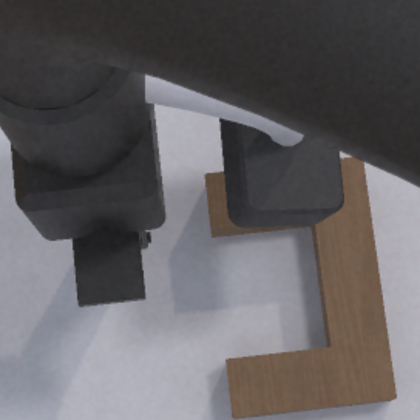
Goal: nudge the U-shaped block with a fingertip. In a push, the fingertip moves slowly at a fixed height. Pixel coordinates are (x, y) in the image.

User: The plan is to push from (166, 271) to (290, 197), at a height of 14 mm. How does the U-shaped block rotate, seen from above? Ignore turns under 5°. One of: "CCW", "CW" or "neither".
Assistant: CW

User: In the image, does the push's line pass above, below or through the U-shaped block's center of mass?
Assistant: Above it
